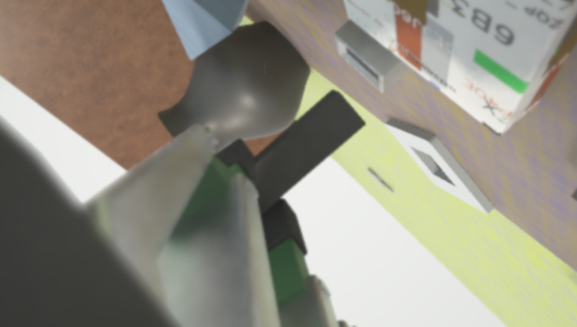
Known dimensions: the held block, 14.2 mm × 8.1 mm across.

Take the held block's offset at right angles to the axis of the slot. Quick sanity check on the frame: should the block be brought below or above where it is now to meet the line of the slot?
Above

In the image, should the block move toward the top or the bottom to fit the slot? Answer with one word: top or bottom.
top

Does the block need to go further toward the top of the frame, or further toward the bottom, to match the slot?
Further toward the top
